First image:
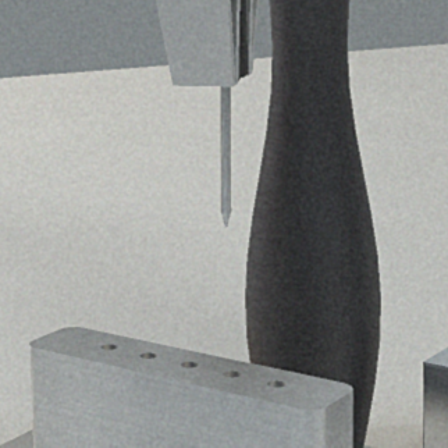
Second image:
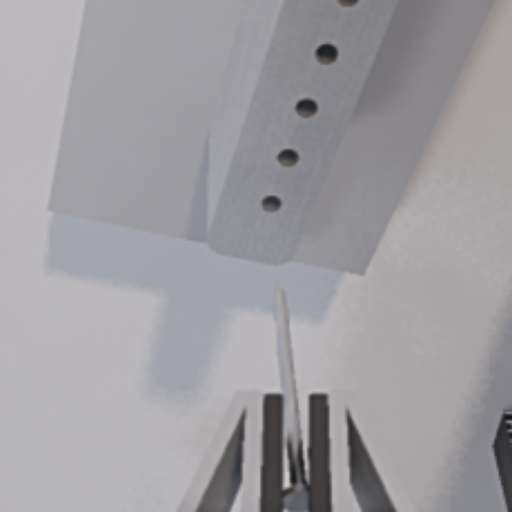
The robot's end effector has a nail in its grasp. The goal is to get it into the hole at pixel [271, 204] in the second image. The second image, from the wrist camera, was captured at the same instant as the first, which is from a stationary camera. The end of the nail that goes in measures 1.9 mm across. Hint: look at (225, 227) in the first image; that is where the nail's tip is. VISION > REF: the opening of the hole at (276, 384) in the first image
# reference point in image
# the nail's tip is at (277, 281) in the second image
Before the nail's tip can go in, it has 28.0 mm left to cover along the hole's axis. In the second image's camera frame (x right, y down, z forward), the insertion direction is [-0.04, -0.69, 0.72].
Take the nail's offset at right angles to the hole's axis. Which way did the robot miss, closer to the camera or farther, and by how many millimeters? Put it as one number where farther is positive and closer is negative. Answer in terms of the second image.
-9 mm
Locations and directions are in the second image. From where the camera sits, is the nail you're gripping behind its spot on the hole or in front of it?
In front
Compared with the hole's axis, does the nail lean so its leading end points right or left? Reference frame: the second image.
left
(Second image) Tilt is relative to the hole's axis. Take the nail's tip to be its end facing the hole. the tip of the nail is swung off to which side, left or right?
left
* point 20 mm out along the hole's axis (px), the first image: (275, 275)
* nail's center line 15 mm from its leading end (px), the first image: (225, 143)
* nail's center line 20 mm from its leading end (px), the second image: (289, 393)
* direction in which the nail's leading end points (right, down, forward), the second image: [-0.08, -0.69, 0.72]
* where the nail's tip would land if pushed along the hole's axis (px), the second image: (272, 159)
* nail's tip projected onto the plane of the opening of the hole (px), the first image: (229, 378)
